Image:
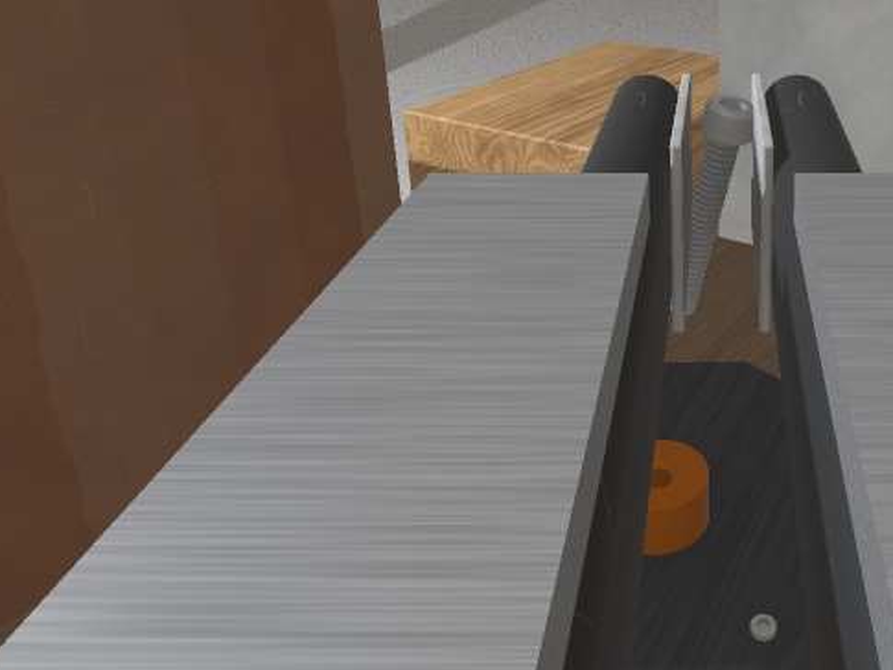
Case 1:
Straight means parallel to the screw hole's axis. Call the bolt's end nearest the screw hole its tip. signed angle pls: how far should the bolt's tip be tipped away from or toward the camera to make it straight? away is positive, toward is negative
-6.8°
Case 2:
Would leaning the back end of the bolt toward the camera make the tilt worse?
Yes
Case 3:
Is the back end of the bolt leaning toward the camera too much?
Yes
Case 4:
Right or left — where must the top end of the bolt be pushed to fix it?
It must be pushed to the left.
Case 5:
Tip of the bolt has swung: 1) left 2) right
1
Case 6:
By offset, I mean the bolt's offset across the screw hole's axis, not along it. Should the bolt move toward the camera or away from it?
away
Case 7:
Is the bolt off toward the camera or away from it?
toward
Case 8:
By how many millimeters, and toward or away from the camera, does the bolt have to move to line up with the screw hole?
5.6 mm away from the camera.
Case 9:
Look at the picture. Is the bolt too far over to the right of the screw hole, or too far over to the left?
right
